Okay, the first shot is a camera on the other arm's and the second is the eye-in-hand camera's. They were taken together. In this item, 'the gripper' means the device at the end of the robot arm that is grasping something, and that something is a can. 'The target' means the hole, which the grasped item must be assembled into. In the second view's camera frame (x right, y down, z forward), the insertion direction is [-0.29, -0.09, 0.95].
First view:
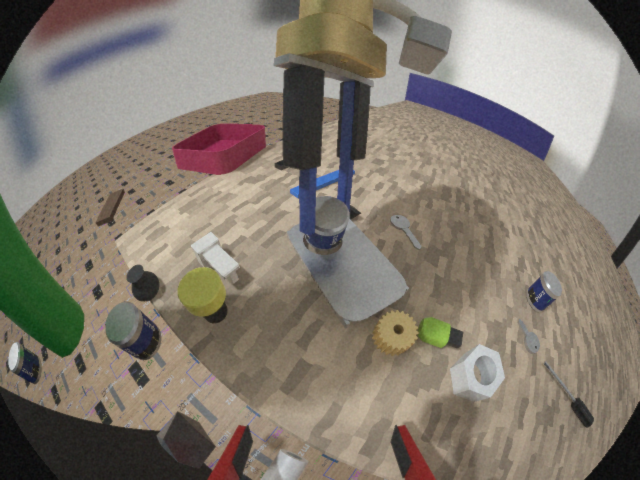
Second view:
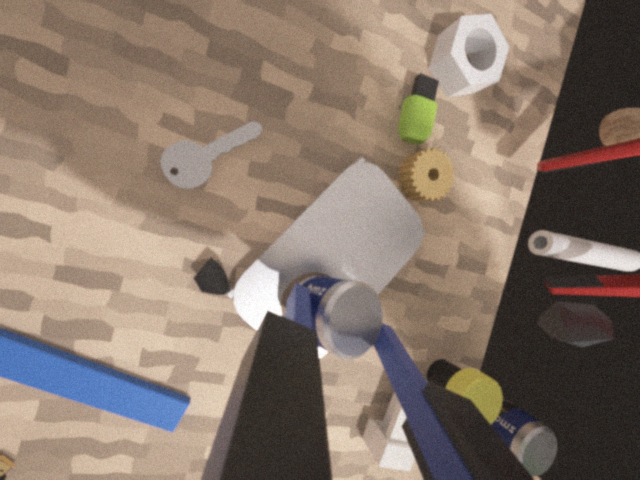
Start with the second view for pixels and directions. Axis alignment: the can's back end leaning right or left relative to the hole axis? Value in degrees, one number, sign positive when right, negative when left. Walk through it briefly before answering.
Leading end at (313, 307)
30 mm back along its center line: (347, 317)
If it were straight, that would be at (331, 326)
The difference has a component of 16.9 px right
At about 1.99 px/mm, that's 16.9 / 1.99 = 8.5 mm
Its back end leans asin(8.5 / 30) = 16° that way, so its leading end points left
Final answer: 16
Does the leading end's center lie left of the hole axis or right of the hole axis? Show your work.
Leading end at (313, 307), hole at (312, 304)
Gap along the axis ≈ 6.4 mm
Pushed straight in, it lands at (310, 304)
Its miss has a component of 2.0 px left
Scale that way ≈ 1.66 px/mm
Offset = 2.0 / 1.66 = 1.2 mm
Final answer: left
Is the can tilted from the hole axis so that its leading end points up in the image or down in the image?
down
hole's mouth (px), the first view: (322, 239)
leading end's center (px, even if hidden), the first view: (323, 234)
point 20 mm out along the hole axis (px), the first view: (324, 224)
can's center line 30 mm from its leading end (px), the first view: (327, 216)
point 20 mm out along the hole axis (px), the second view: (323, 315)
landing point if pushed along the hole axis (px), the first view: (323, 239)
